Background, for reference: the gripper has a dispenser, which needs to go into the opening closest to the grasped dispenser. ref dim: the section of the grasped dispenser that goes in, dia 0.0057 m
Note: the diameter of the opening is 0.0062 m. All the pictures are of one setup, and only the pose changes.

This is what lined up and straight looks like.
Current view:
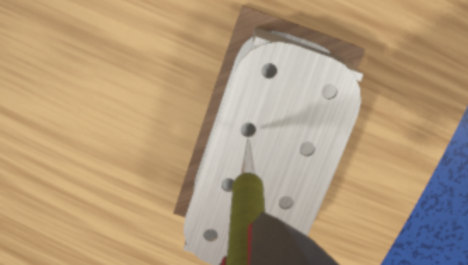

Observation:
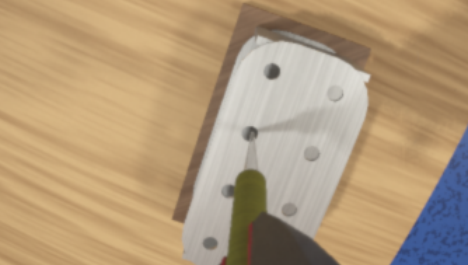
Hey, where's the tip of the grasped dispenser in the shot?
x=252, y=133
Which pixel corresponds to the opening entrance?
x=249, y=133
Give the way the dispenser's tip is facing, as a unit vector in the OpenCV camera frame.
[0.02, -0.24, 0.97]

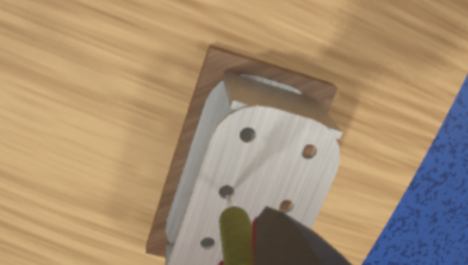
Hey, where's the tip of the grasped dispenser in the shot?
x=227, y=196
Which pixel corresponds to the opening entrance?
x=226, y=192
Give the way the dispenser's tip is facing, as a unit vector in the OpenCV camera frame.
[-0.08, 0.05, 1.00]

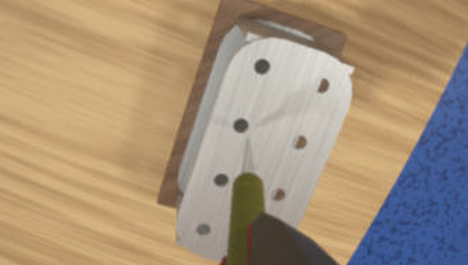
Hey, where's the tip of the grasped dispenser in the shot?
x=248, y=139
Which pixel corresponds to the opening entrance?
x=240, y=125
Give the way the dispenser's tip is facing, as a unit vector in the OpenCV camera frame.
[0.00, -0.21, 0.98]

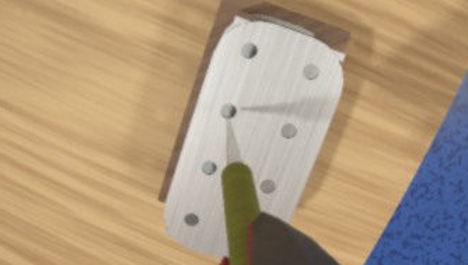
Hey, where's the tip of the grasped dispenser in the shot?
x=227, y=119
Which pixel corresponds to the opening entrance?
x=228, y=111
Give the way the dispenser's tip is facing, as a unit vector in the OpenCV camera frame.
[-0.10, -0.30, 0.95]

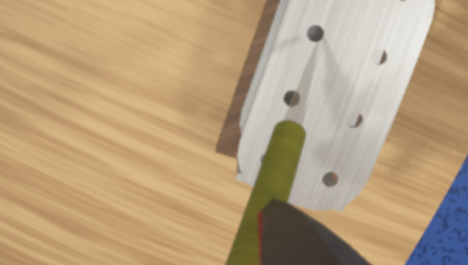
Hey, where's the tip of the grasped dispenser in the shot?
x=316, y=44
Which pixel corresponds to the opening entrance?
x=315, y=33
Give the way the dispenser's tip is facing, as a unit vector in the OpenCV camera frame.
[0.27, -0.60, 0.76]

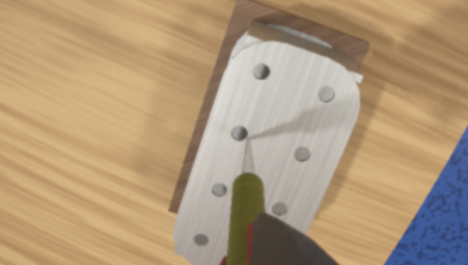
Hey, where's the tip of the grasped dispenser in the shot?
x=248, y=139
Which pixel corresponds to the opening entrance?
x=239, y=133
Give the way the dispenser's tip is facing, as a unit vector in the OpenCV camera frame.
[0.00, -0.21, 0.98]

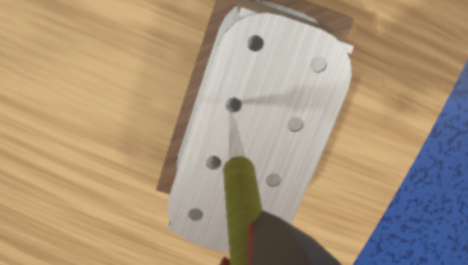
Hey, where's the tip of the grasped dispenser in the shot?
x=230, y=108
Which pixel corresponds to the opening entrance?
x=233, y=105
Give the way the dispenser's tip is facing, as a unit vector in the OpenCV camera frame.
[-0.08, -0.35, 0.93]
